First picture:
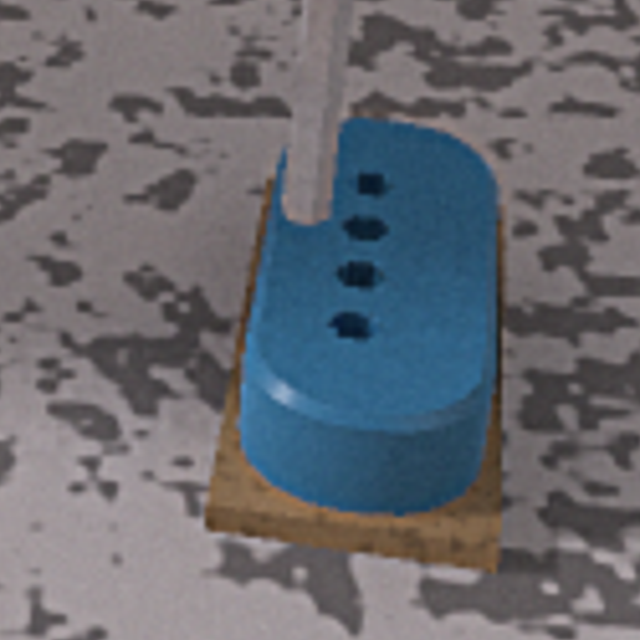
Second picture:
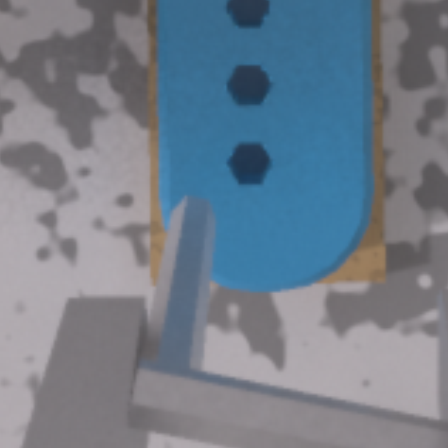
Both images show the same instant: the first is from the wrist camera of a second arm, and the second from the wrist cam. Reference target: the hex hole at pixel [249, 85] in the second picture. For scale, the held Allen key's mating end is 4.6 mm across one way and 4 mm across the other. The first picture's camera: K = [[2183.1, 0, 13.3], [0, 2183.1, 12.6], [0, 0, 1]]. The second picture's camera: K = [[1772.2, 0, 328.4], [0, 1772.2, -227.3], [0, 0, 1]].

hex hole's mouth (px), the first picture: (360, 274)
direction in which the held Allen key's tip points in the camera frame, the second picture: [-0.04, 0.04, 1.00]
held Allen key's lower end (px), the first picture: (305, 214)

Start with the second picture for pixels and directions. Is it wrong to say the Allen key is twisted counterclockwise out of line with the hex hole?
Yes
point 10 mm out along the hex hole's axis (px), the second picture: (247, 99)

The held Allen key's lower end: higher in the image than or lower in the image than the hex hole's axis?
lower

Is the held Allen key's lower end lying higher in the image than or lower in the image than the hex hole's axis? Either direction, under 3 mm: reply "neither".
lower
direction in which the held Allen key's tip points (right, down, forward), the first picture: [-0.03, 0.88, 0.47]

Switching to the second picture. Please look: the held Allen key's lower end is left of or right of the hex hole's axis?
left

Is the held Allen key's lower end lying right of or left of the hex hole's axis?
left
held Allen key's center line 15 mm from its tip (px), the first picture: (320, 72)
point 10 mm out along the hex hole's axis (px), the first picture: (369, 189)
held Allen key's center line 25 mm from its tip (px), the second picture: (184, 277)
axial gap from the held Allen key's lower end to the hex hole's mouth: 13.6 mm
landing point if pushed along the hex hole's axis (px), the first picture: (294, 333)
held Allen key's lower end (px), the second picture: (194, 216)
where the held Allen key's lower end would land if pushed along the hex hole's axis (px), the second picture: (199, 188)
